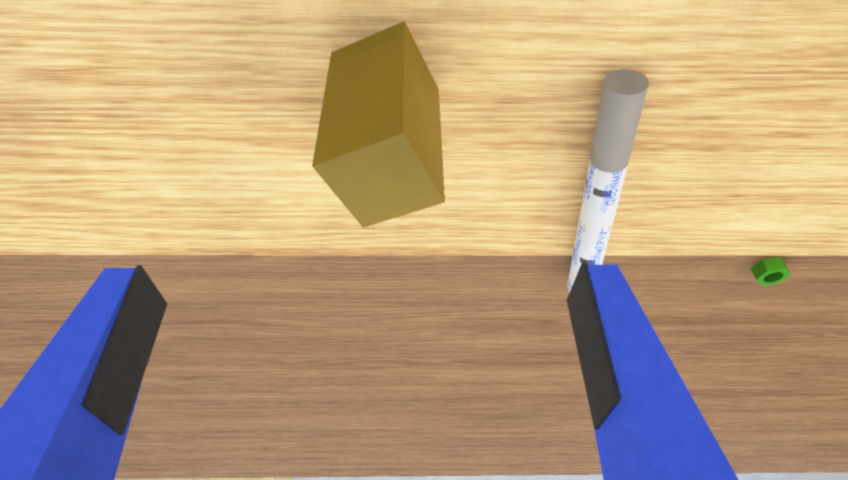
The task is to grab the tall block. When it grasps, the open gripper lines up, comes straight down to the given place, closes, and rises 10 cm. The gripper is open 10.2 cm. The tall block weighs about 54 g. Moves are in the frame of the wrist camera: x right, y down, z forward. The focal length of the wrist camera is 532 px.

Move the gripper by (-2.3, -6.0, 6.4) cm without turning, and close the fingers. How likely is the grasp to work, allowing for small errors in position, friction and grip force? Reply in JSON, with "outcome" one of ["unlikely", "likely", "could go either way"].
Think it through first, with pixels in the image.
Open fingertips: (180, 105) and (461, 104)
Their height above the table: 1.9 cm
Way in: clear.
The fingers overlap it by 4.2 cm from their tips.
Width at the pads: 3.1 cm
Once gripped, the pads press on it head-on.
Weight: about 54 g
Center of mass: (384, 122), 0.2 cm horizontally from the middle of where it's gripped
The pads can hold that.
Answer: {"outcome": "likely"}

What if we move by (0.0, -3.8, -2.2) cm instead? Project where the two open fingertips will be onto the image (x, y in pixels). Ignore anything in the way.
(101, 107) and (602, 106)

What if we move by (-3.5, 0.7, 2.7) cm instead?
(82, 299) and (428, 296)

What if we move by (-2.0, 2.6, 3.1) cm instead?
(141, 361) and (478, 358)

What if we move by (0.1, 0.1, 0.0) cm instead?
(158, 288) and (576, 285)
